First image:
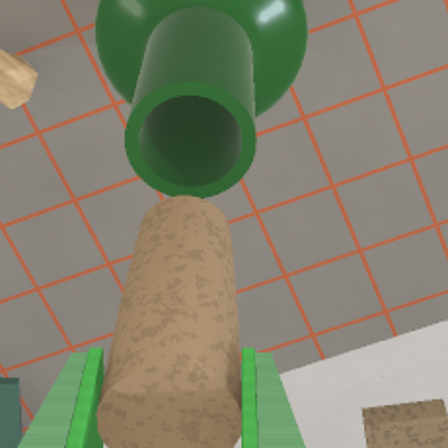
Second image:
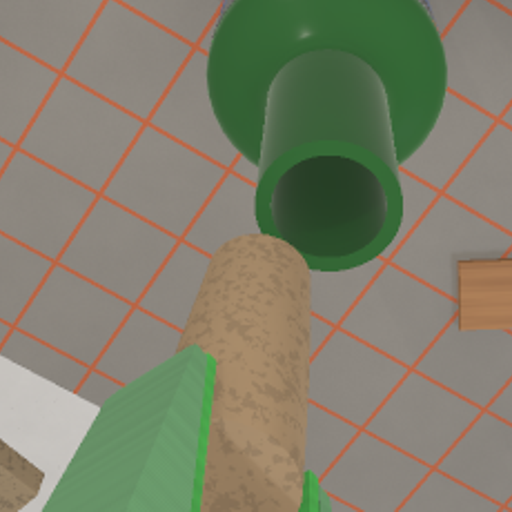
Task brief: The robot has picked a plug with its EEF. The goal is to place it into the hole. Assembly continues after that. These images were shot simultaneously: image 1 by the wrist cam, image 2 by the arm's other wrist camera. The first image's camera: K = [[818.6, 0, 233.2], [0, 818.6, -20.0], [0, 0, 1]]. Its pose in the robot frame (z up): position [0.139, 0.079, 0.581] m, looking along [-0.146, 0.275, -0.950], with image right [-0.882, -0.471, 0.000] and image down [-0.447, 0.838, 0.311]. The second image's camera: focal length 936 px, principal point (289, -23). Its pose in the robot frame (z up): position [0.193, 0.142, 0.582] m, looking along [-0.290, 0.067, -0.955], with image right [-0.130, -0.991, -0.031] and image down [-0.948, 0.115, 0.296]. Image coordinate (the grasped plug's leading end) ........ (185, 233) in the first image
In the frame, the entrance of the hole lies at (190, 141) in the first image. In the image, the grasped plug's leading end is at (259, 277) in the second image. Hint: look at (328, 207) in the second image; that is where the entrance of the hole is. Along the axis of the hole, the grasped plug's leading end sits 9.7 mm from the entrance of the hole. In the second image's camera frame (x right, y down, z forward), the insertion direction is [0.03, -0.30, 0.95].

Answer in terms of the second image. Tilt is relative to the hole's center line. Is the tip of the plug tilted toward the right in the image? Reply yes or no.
yes

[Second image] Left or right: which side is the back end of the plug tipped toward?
Left

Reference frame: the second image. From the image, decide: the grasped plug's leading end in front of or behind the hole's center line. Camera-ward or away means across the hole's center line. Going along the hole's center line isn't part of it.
Behind

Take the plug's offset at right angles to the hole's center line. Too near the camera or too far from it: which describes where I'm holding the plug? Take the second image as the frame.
Too far from it.

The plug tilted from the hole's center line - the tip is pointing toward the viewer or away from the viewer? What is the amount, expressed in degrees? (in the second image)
3° toward

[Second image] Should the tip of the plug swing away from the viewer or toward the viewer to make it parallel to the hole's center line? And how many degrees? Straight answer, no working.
3° away
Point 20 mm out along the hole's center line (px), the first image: (184, 202)
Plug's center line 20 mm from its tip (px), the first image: (178, 317)
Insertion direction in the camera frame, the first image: [0.00, -0.31, 0.95]
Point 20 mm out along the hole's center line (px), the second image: (330, 279)
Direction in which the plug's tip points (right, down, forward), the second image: [0.09, -0.34, 0.94]
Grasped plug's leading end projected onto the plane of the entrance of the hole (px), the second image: (262, 243)
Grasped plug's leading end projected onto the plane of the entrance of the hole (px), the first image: (188, 202)
